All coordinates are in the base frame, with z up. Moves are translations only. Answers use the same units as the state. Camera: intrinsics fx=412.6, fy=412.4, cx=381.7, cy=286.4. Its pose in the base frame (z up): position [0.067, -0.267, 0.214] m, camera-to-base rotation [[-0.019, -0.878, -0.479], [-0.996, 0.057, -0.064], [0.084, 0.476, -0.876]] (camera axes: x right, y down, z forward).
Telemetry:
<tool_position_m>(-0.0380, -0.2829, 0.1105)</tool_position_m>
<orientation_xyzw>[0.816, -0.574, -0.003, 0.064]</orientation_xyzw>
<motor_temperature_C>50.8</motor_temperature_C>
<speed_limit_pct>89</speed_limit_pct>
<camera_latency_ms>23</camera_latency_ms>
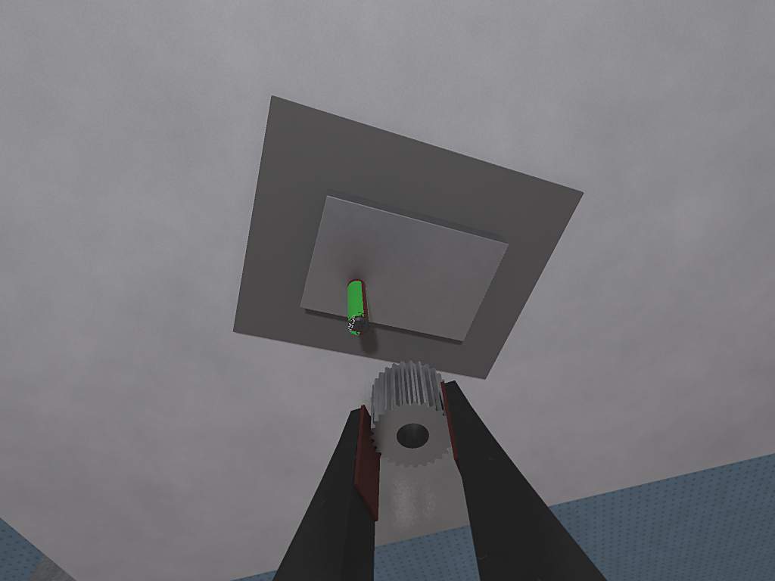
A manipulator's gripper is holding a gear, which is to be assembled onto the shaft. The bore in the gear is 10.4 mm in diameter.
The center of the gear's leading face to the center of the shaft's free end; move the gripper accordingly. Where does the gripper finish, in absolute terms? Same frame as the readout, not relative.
(-0.0368, -0.2660, 0.0682)
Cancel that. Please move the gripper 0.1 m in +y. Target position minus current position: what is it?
(0.0000, 0.1000, 0.0000)
